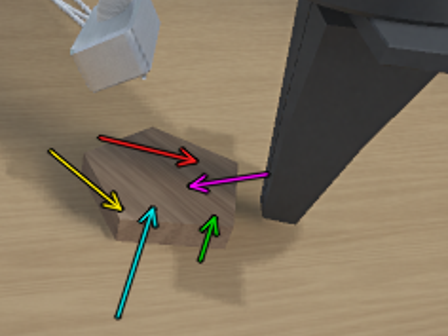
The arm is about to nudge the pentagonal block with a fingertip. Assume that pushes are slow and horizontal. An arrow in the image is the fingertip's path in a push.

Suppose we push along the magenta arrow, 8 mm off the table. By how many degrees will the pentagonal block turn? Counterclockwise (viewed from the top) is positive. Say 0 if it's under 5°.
0
